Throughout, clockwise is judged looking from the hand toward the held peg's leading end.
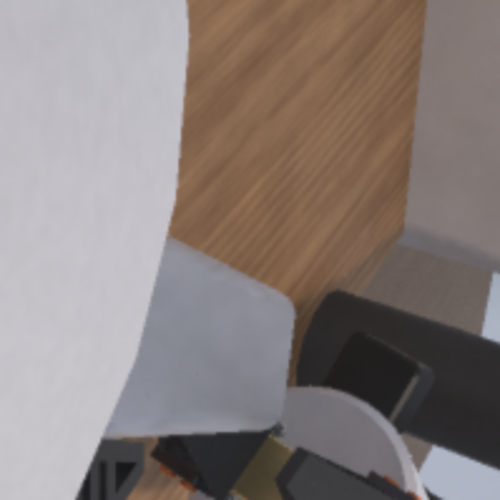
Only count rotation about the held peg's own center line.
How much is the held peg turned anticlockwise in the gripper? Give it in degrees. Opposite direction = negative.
-8
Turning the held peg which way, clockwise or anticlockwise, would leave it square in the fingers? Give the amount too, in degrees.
Anticlockwise, 8°
